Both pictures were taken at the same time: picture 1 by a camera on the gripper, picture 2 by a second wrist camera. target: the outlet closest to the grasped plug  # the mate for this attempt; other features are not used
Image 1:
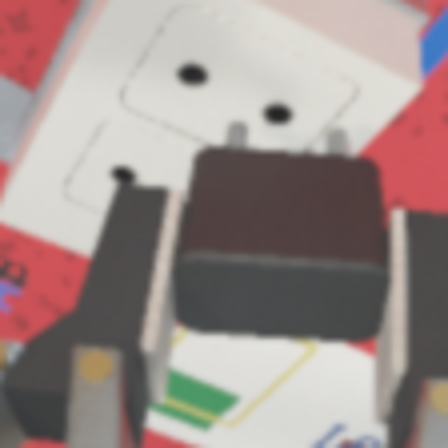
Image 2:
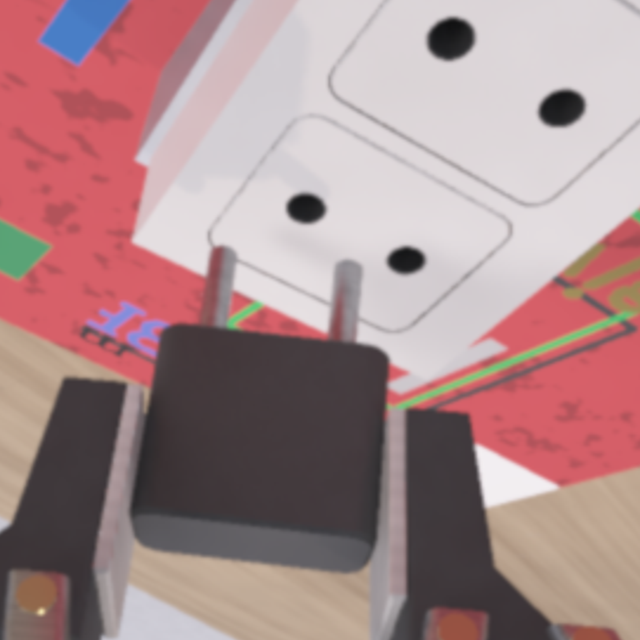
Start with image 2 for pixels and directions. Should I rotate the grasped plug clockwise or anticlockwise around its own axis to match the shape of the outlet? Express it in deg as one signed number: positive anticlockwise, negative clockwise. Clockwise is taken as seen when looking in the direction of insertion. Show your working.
Across its leading end, its midline runs from [210, 249] to [362, 266]
Matched to the outlet, that would run from [218, 230] to [350, 284]
So it's rolled about 28° anticlockwise
So: -28

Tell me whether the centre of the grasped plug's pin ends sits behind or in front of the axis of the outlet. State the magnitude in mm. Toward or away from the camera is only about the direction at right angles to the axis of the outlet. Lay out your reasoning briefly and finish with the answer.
Image 2: leading end at [286, 258], outlet at [357, 235]
Image 1: leading end at [287, 132], outlet at [236, 95]
Let g be the gap along the axis, d the offset away from image 2's camera, and s the offset to the right in image 2
s ≈ -10.6 mm
In image 2 it looks 3.7 mm out along the axis: 0.68 g + 0.73 d + 0.03 s = 3.7
In image 1 it looks 5.5 mm out along the axis: 0.69 g - 0.71 d + 0.1 s = 5.5
Solving: g = 7.7 mm, d = -1.7 mm
So: In front, 1.7 mm

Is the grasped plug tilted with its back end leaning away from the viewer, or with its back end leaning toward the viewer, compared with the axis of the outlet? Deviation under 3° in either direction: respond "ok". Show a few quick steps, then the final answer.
Leading end at [286, 258]
30 mm back along its center line: [264, 438]
If it were straight, that would be at [270, 416]
The difference has a component of 26.5 px away from the viewer
At about 4.31 px/mm, that's 26.5 / 4.31 = 6.1 mm
Its back end leans asin(6.1 / 30) = 12° that way, so its leading end points toward the viewer
So: Away

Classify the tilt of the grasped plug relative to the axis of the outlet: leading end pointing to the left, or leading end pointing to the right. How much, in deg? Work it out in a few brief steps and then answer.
Leading end at [286, 258]
30 mm back along its center line: [264, 438]
If it were straight, that would be at [270, 416]
The difference has a component of 6.9 px to the left
At about 7.28 px/mm, that's 6.9 / 7.28 = 0.9 mm
Its back end leans asin(0.9 / 30) = 2° that way, so its leading end points to the right
So: Right, 2°
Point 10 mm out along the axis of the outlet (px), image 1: [230, 131]
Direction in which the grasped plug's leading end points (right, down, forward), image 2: [0.11, -0.91, 0.40]
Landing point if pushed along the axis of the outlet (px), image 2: [289, 223]
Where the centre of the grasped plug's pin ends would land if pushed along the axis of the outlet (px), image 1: [290, 103]
